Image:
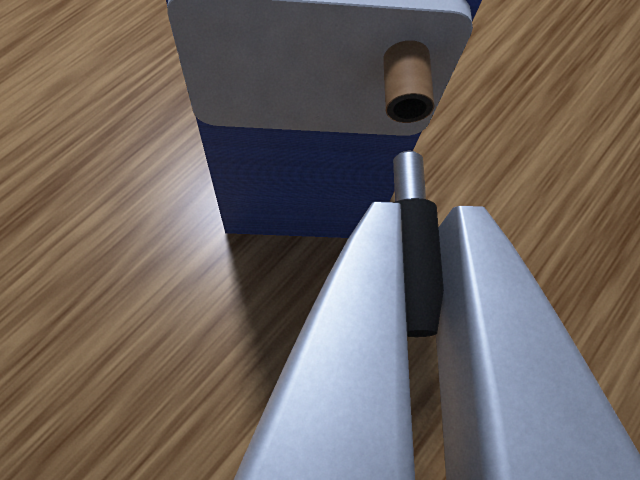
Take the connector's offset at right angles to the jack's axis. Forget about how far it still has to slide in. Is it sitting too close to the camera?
No

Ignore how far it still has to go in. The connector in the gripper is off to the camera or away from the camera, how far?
Away from the camera, 3.6 mm.

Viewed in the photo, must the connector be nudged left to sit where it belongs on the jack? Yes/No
No
